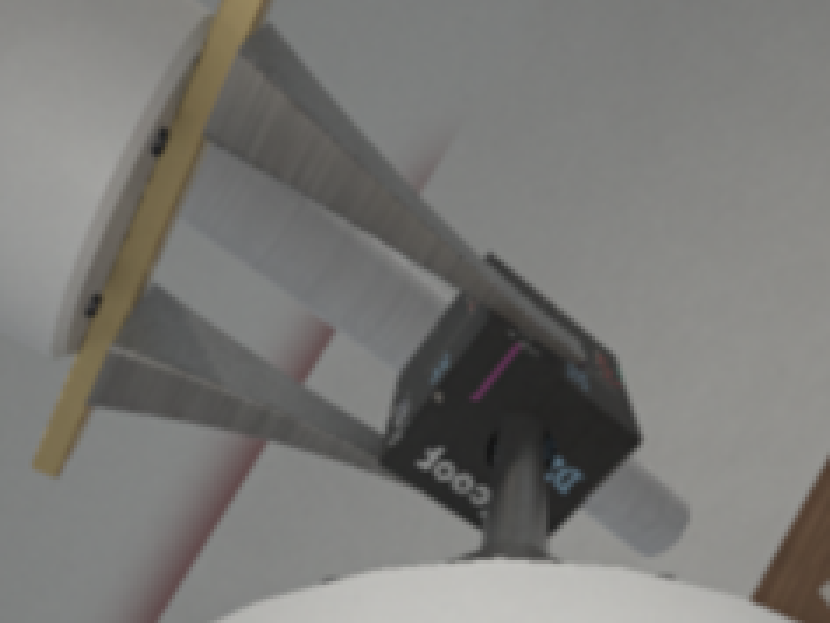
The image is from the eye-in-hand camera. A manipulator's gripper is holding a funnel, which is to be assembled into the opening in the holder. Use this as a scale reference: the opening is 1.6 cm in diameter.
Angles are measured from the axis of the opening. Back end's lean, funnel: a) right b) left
b

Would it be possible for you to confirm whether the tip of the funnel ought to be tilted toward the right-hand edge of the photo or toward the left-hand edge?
It ought to be tilted toward the left-hand edge.

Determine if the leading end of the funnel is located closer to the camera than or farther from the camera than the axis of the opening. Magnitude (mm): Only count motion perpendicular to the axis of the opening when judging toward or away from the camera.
5.7 mm closer

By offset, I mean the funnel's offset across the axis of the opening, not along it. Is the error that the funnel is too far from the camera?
No

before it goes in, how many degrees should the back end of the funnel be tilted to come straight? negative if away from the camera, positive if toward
+4°
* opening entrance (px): (521, 452)
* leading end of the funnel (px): (521, 430)
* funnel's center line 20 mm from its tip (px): (518, 480)
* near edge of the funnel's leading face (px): (520, 410)
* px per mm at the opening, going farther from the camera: 4.0
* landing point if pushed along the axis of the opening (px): (521, 429)
